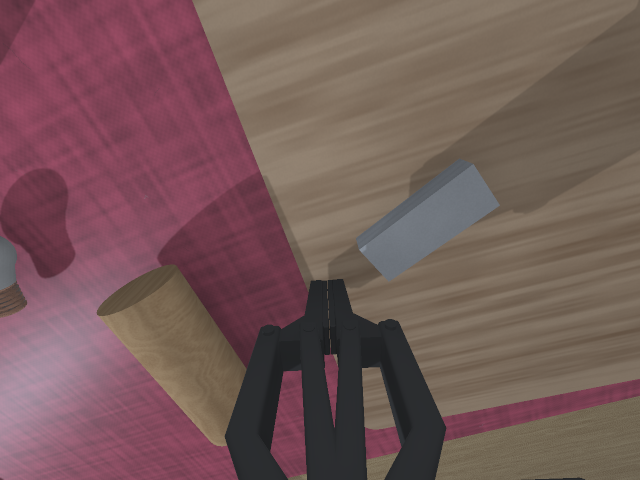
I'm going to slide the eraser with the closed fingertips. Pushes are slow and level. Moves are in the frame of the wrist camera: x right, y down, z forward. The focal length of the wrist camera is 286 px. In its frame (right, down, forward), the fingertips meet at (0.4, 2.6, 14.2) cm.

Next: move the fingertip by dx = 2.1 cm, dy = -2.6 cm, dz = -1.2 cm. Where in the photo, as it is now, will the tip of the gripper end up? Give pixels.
(375, 240)

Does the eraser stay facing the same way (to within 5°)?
No
